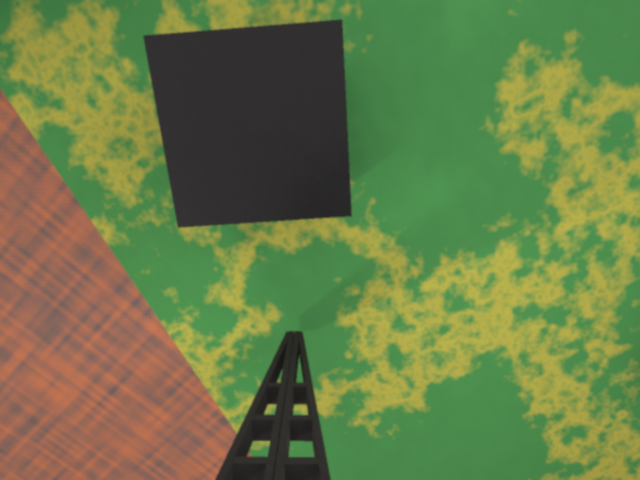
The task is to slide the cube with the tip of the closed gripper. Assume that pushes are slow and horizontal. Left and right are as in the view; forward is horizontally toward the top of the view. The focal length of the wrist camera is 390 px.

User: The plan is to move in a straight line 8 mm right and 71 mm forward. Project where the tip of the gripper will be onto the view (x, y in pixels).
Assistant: (315, 124)

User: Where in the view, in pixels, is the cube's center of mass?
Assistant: (266, 129)

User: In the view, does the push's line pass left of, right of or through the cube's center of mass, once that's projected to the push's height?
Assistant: Right of it

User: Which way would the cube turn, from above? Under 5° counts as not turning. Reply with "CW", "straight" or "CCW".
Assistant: CCW

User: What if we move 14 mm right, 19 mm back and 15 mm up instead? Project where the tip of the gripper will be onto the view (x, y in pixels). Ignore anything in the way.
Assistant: (336, 413)
